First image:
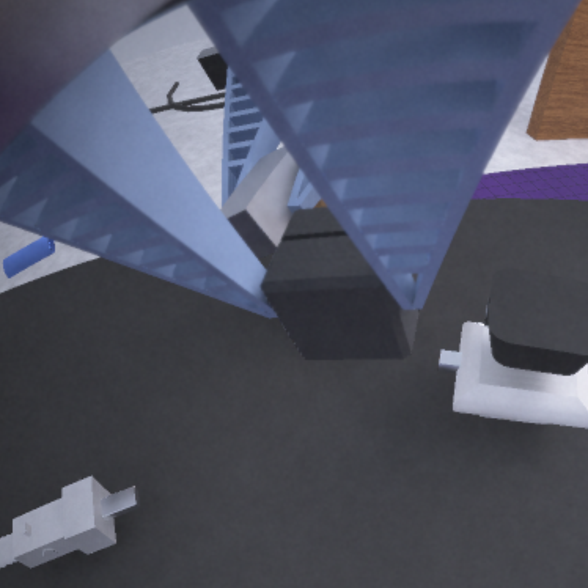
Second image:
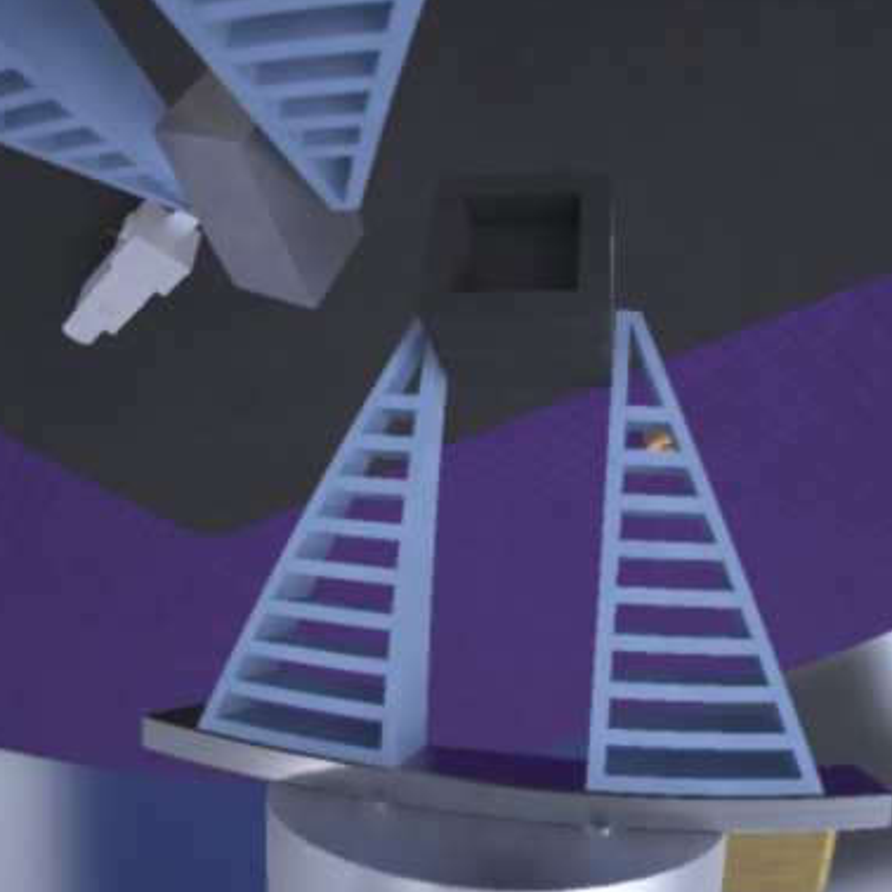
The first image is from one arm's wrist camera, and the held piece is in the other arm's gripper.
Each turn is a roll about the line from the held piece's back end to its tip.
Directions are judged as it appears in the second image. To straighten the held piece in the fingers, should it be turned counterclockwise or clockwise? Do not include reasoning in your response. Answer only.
counterclockwise
